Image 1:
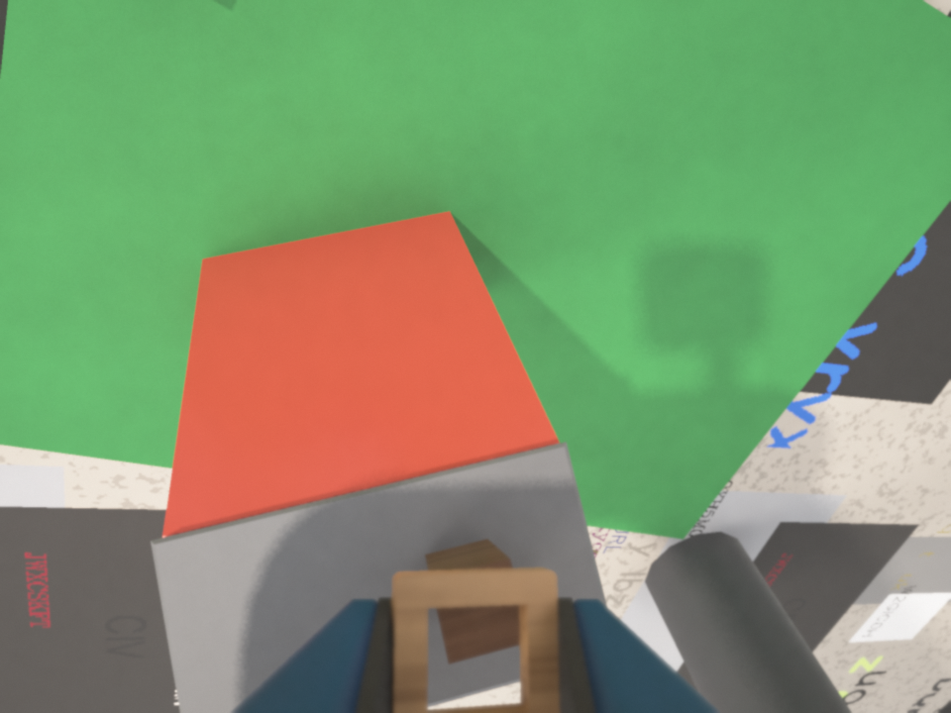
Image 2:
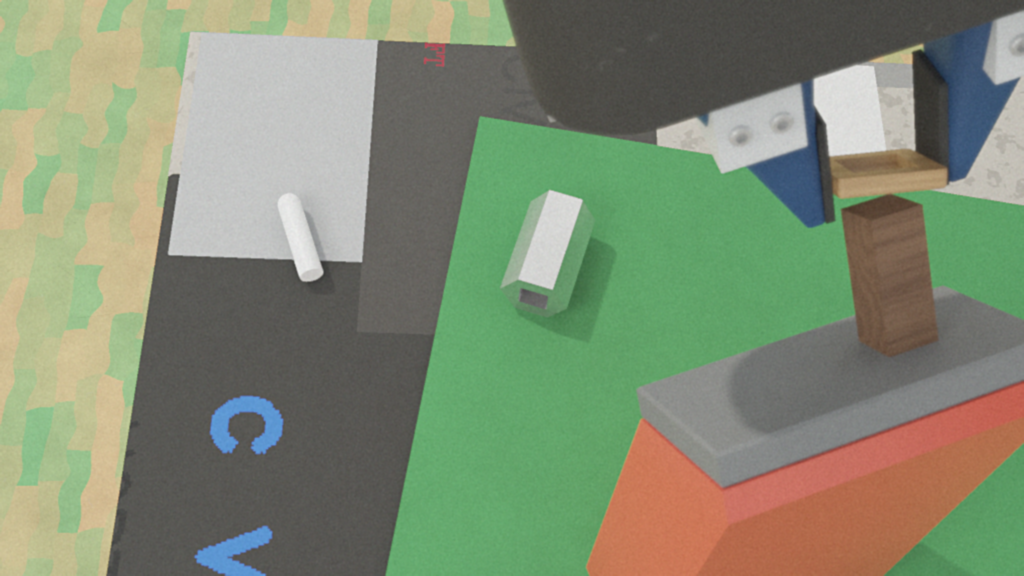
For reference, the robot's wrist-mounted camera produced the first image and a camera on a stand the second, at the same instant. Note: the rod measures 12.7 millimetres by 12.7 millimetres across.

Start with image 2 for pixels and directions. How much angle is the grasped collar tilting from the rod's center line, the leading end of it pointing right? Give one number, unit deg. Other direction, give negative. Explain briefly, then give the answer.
Leading end at [875, 182]
10 mm back along its center line: [875, 135]
If it were straight, that would be at [869, 137]
The difference has a component of 5.7 px right
At about 4.91 px/mm, that's 5.7 / 4.91 = 1.2 mm
Its tail end leans asin(1.2 / 10) = 7° that way, so its leading end points left
So: -7
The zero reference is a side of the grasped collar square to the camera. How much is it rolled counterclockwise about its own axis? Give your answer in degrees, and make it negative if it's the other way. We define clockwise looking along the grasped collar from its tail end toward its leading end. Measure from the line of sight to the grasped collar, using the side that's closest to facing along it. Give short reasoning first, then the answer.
Across its leading end, its midline runs from [822, 187] to [927, 176]
Square to the camera, that would run from [820, 183] to [931, 180]
So it's rolled about 19° counterclockwise
So: +19
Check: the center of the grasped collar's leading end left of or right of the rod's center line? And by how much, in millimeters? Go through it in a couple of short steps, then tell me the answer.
Leading end at [875, 182], rod at [880, 206]
Gap along the axis ≈ 7.2 mm
Pushed straight on, it lands at [879, 213]
Its miss has a component of 2.2 px left
Scale that way ≈ 4.78 px/mm
Offset = 2.2 / 4.78 = 0.5 mm
So: left, 0.5 mm
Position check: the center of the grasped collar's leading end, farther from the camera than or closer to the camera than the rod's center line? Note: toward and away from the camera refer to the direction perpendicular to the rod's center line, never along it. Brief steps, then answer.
Leading end at [875, 182], rod at [880, 206]
Gap along the axis ≈ 7.2 mm
Pushed straight on, it lands at [879, 213]
Its miss has a component of 6.9 px closer to the camera
Scale that way ≈ 1.45 px/mm
Offset = 6.9 / 1.45 = 4.8 mm
So: closer
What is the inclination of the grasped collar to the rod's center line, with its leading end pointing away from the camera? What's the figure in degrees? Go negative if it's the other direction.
-4
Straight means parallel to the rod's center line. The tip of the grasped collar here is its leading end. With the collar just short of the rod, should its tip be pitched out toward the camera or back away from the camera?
Back away from the camera
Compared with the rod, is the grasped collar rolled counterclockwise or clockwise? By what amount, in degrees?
clockwise, 13°
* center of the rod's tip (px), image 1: [479, 610]
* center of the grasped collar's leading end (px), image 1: [472, 653]
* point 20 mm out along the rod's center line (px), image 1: [495, 641]
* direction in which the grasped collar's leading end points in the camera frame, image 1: [-0.22, 0.18, 0.96]
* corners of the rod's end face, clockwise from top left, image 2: [840, 208], [890, 193], [922, 204], [871, 220]
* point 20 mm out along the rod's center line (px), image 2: [869, 118]
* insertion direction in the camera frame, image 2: [0.21, 0.92, 0.32]
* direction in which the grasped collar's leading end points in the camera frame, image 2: [0.08, 0.95, 0.29]
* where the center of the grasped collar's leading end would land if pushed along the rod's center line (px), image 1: [467, 641]
